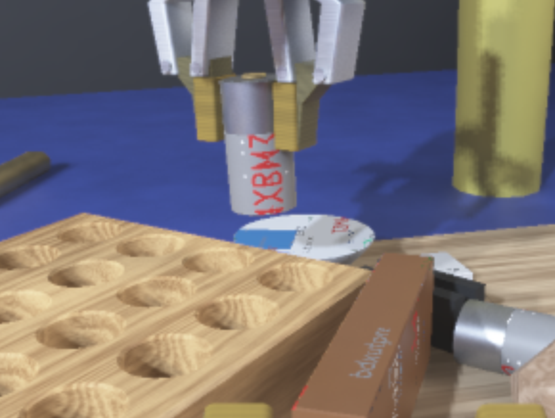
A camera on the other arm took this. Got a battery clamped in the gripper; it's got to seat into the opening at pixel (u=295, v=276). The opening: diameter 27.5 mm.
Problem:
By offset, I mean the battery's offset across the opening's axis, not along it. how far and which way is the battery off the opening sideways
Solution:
11.0 mm left
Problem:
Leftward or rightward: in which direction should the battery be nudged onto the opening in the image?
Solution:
Rightward
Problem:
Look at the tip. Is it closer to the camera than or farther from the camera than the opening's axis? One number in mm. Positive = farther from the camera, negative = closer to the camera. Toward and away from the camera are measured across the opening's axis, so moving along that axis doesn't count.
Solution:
19.6
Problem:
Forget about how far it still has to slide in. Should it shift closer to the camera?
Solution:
Yes
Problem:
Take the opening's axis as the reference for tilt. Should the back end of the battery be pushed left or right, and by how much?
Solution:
Right, 2°
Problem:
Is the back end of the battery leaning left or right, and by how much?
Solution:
Left, 2°
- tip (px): [264, 206]
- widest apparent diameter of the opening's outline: 71 px
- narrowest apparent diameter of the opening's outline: 27 px
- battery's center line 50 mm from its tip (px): [254, 77]
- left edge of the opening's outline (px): [259, 277]
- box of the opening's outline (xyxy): [259, 263, 330, 290]
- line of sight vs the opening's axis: 68°
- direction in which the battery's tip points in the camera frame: [0.06, 0.94, 0.34]
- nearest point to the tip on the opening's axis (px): [293, 220]
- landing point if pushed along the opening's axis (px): [266, 259]
